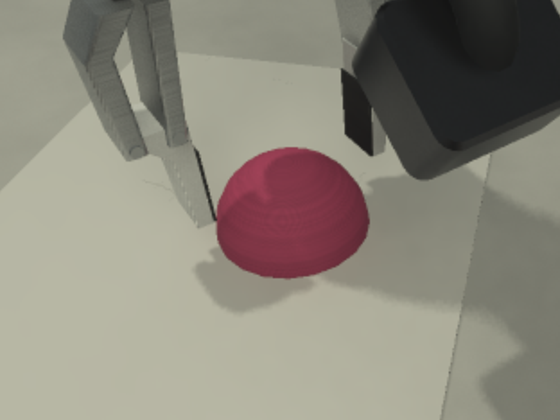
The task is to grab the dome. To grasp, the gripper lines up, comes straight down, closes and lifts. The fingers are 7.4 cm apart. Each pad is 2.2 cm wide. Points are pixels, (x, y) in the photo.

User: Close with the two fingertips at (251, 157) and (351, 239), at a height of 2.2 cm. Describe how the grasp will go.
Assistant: It slips out of the fingers as they lift.
